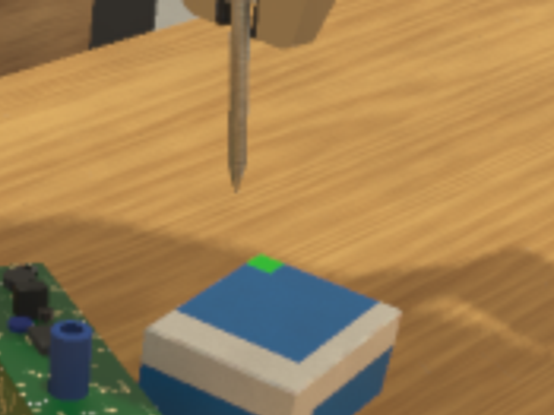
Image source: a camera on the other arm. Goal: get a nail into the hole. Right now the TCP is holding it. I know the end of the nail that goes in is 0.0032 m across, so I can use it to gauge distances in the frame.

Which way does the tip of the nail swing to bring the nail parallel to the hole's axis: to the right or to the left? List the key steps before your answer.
Tip at (236,192)
30 mm back along its center line: (240,7)
If it were straight, that would be at (260,5)
The difference has a component of 19.8 px to the left
At about 6.25 px/mm, that's 19.8 / 6.25 = 3.2 mm
Its rear end leans asin(3.2 / 30) = 6° that way, so its tip points to the right
=> Left
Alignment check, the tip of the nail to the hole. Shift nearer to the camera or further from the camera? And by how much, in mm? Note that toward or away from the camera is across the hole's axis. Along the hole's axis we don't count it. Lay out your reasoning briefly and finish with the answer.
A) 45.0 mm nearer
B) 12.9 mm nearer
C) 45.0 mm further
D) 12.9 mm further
Tip at (236,192), hole at (71,329)
Gap along the axis ≈ 21.5 mm
Pushed straight in, it lands at (221,309)
Its miss has a component of 31.5 px further from the camera
Scale that way ≈ 2.44 px/mm
Offset = 31.5 / 2.44 = 12.9 mm
=> B
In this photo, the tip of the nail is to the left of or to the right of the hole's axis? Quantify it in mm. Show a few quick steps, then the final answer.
Tip at (236,192), hole at (71,329)
Gap along the axis ≈ 21.5 mm
Pushed straight in, it lands at (221,309)
Its miss has a component of 146.7 px to the right
Scale that way ≈ 5.51 px/mm
Offset = 146.7 / 5.51 = 26.6 mm
=> 26.6 mm right
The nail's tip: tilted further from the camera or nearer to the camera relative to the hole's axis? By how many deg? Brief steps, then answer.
If it were straight, the nail would be seen about 70° from end-on
It's seen about 67° from end-on
Its rear end leans 70 - 67 = 3° nearer to the camera, so its tip points further from the camera
=> 3° further
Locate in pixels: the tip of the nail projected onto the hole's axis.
(78,209)
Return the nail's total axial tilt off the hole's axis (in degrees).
7
